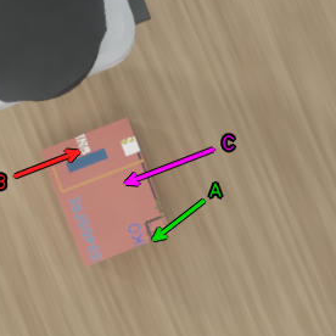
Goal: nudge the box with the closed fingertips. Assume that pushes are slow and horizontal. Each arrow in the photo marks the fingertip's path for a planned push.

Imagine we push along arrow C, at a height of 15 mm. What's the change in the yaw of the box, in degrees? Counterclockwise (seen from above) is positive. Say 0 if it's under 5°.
0
